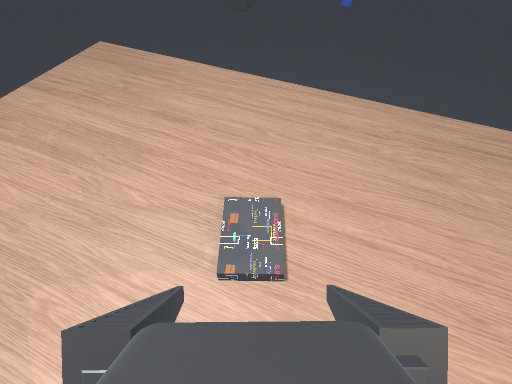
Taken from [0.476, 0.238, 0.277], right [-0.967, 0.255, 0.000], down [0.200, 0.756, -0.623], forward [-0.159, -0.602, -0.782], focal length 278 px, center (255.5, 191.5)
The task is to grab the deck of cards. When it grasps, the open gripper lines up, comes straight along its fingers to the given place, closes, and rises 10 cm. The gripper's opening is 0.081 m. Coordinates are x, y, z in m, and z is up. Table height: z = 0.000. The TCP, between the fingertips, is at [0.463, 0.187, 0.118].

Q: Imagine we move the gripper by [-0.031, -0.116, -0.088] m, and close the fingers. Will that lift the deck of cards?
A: No.

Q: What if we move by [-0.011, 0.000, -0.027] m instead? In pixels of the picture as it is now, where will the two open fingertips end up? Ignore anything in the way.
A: [209, 303] and [333, 302]

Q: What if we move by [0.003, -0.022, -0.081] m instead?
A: [196, 301] and [292, 300]
